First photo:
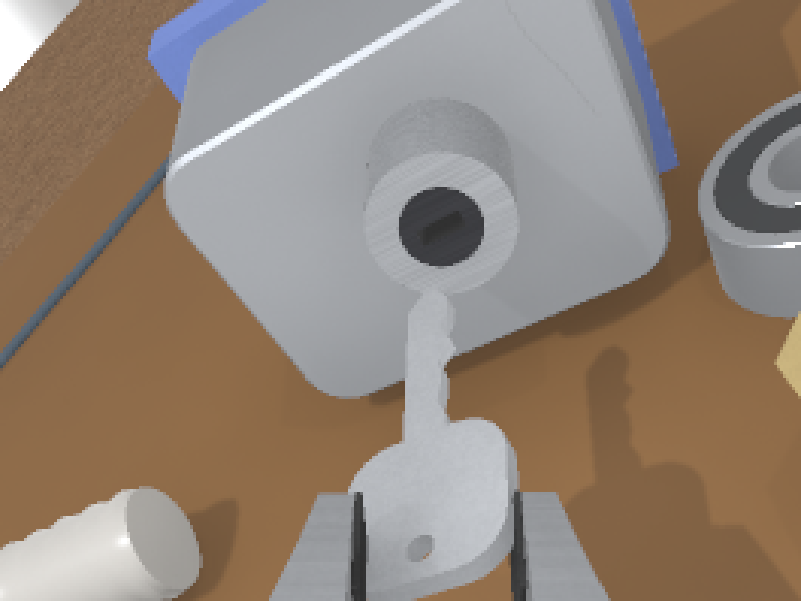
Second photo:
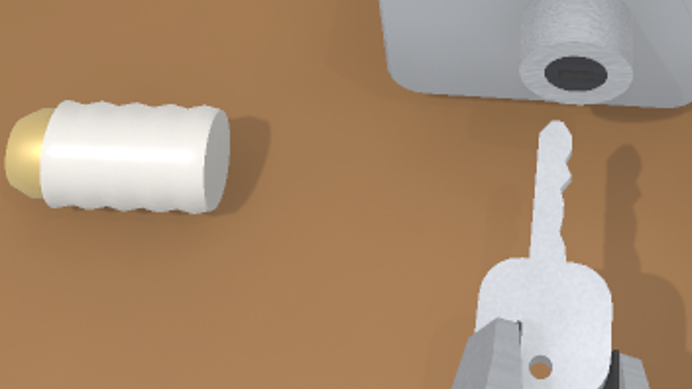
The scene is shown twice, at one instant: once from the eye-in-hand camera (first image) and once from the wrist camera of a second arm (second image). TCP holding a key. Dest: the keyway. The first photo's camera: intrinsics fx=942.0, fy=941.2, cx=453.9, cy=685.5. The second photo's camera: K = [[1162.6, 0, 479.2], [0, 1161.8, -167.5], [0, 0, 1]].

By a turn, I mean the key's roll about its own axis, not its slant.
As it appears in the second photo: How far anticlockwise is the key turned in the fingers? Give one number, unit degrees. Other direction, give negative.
28
